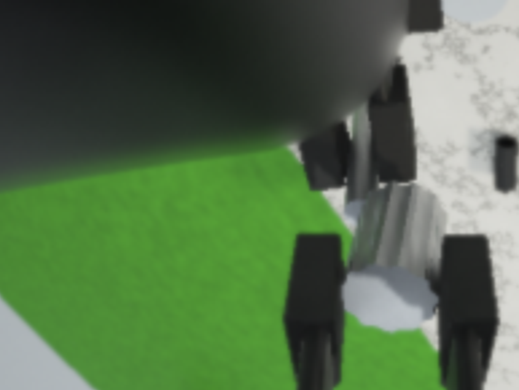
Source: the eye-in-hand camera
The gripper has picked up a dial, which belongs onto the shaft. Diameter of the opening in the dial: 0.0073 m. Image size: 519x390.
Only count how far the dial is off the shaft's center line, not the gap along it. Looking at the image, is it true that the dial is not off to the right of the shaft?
No
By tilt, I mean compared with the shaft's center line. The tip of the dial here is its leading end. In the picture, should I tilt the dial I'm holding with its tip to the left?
Yes
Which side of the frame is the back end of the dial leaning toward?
Left
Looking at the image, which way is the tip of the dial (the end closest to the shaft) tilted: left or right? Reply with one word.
right
